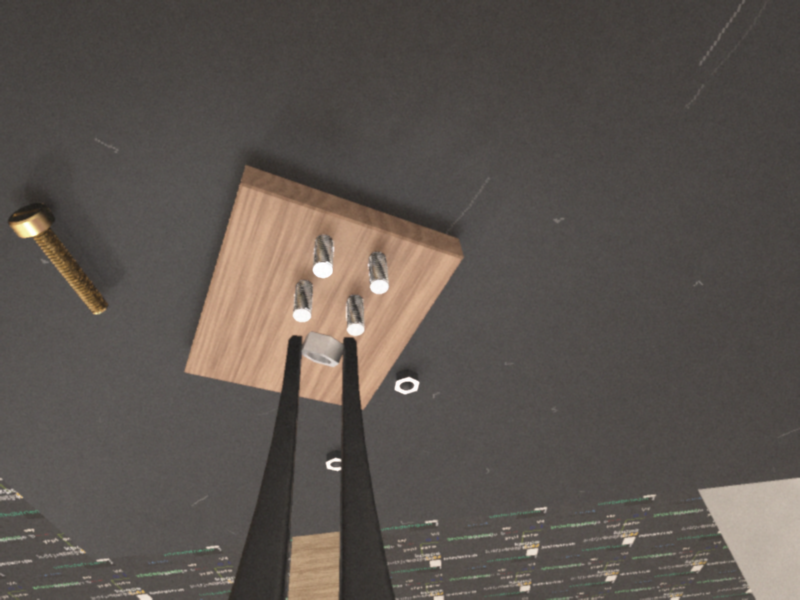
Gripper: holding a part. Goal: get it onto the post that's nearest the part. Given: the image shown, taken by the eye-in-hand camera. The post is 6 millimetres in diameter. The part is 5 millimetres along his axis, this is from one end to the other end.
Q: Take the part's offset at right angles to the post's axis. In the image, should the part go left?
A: Yes

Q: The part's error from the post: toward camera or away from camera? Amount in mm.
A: Toward camera, 1 mm.

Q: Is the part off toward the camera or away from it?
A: toward

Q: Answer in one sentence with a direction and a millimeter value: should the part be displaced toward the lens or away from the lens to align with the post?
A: It should be displaced 1 mm away from the lens.

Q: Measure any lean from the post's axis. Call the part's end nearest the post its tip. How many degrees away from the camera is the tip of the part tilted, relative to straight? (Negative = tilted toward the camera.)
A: -28°

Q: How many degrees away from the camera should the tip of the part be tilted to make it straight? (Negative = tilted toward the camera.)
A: 28°

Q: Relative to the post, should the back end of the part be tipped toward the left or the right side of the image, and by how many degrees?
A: Toward the right side, 18 degrees

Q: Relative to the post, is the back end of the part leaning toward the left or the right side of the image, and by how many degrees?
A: Toward the left side, 18 degrees

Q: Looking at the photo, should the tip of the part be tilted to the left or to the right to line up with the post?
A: To the left.
